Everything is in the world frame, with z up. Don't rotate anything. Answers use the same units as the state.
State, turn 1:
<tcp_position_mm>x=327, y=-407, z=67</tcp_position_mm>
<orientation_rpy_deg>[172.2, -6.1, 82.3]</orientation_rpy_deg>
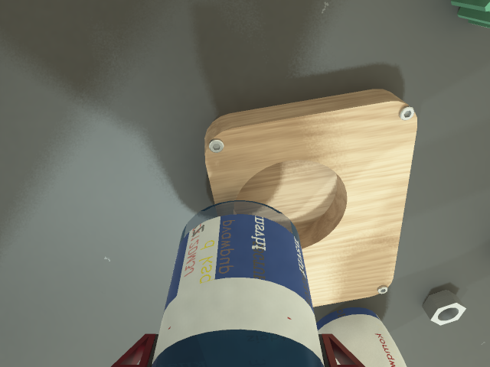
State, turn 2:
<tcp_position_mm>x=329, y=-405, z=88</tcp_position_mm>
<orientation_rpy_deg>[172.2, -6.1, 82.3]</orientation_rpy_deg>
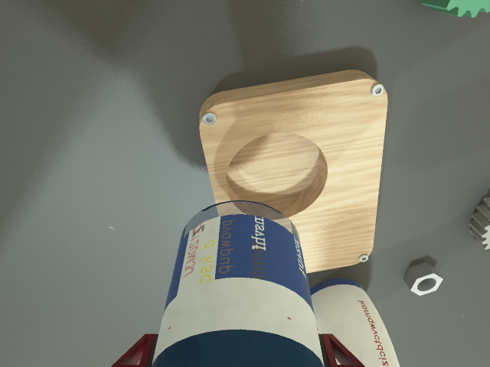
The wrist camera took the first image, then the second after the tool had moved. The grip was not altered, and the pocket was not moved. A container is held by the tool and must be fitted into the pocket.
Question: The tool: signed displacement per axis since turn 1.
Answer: x=2, y=2, z=21
